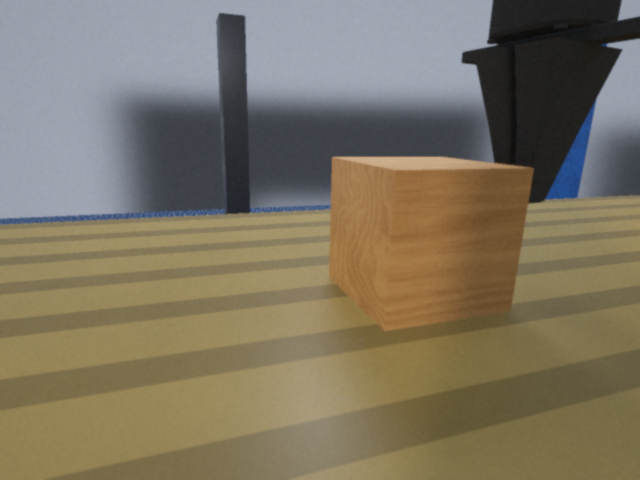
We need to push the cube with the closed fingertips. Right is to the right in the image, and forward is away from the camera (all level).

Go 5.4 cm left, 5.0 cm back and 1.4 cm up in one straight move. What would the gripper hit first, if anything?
The cube
